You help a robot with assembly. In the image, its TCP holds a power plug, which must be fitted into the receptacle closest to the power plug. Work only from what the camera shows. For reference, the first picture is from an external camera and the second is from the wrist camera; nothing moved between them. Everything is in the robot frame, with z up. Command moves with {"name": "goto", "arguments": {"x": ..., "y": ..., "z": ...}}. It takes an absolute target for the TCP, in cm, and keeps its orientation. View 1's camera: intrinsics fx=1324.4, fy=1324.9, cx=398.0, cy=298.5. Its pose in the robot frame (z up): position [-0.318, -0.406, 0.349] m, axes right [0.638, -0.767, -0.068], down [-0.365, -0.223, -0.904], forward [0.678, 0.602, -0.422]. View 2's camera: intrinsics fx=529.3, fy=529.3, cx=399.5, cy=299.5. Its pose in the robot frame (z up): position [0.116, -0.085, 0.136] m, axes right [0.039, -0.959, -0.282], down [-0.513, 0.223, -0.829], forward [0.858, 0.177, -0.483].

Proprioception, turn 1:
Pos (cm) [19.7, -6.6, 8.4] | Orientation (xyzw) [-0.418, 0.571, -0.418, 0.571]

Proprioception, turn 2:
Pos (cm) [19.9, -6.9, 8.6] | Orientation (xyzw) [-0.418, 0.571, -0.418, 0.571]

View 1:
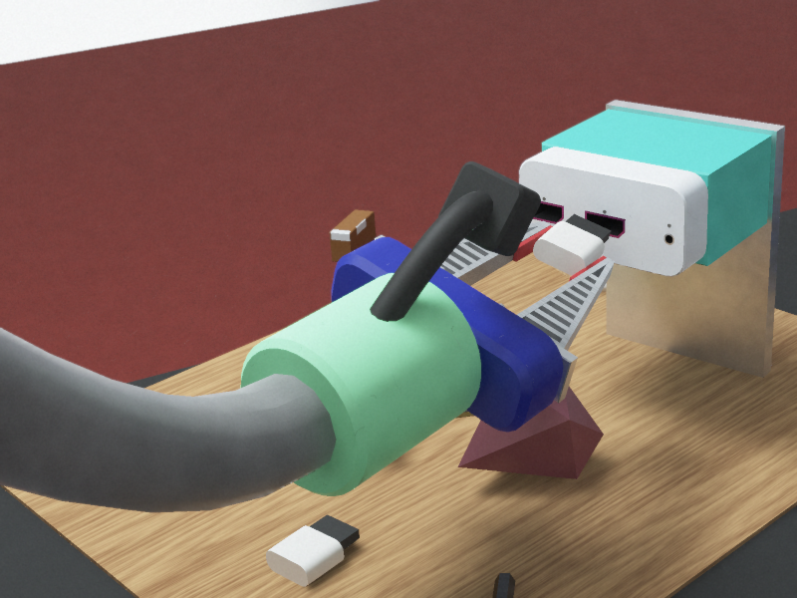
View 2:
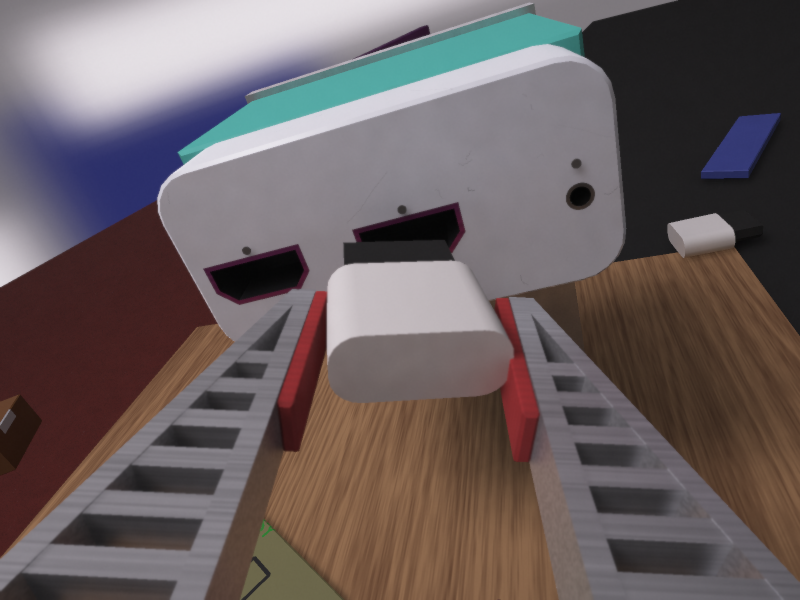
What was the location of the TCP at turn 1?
[19.7, -6.6, 8.4]
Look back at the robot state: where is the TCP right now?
[19.9, -6.9, 8.6]
